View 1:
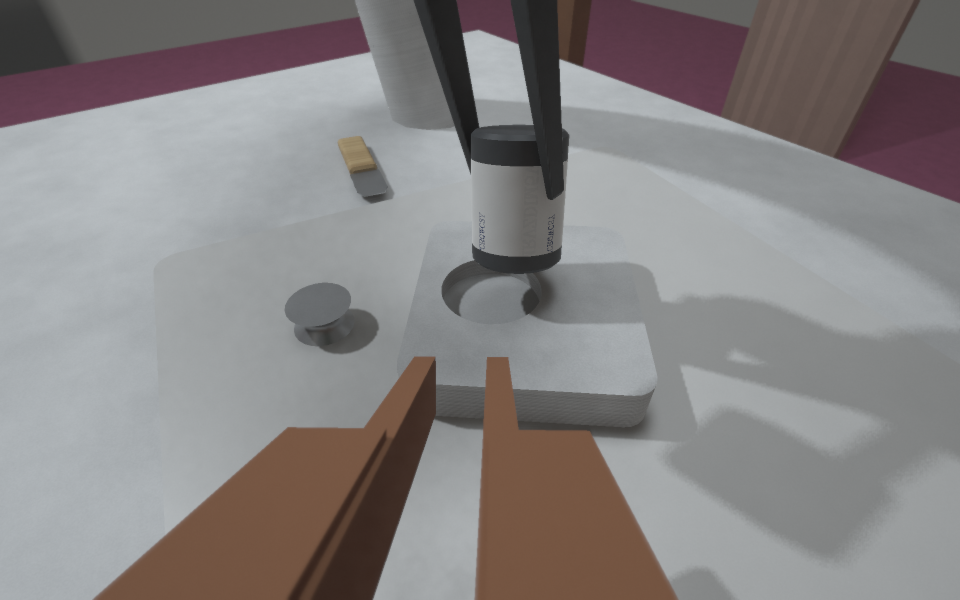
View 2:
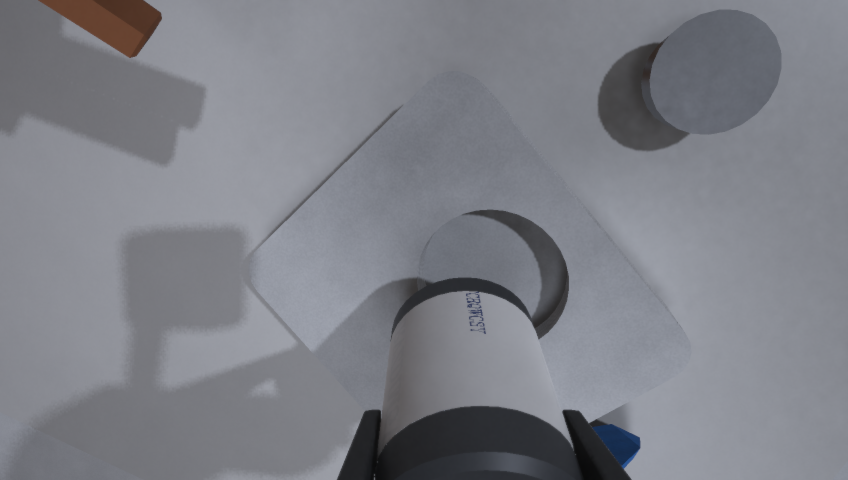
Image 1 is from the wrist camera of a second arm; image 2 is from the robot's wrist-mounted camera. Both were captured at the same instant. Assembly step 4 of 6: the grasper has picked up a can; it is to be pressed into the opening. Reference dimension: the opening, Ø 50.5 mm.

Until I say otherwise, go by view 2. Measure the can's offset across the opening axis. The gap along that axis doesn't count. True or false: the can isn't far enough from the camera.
False
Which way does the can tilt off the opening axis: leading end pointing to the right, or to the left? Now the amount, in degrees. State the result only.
left, 15 degrees
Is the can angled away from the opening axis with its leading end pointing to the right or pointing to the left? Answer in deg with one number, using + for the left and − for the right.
15
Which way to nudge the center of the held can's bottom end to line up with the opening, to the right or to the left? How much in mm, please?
right, 4.2 mm
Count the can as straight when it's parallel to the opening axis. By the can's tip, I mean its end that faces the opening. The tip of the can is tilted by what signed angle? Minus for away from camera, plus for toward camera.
+9°
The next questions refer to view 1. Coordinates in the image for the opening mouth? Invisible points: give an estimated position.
(491, 288)
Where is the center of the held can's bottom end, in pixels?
(516, 258)
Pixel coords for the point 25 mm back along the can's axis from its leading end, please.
(517, 207)
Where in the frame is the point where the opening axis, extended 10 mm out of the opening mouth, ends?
(491, 273)
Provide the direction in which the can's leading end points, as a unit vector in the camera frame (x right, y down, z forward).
[0.00, 0.91, 0.43]
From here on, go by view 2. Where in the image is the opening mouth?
(490, 283)
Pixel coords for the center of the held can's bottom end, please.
(461, 332)
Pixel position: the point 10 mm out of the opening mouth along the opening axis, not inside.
(487, 295)
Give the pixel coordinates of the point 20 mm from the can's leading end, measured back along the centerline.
(466, 381)
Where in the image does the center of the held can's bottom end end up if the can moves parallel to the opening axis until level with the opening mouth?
(469, 309)
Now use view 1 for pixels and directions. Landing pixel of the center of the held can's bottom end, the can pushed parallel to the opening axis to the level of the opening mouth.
(514, 286)
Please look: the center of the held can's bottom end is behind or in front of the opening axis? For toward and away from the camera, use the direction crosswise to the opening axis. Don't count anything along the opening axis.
behind
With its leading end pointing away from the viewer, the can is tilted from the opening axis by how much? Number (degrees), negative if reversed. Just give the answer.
-17
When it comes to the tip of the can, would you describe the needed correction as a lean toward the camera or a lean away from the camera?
Away
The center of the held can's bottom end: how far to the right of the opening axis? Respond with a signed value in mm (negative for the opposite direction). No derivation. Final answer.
11.6
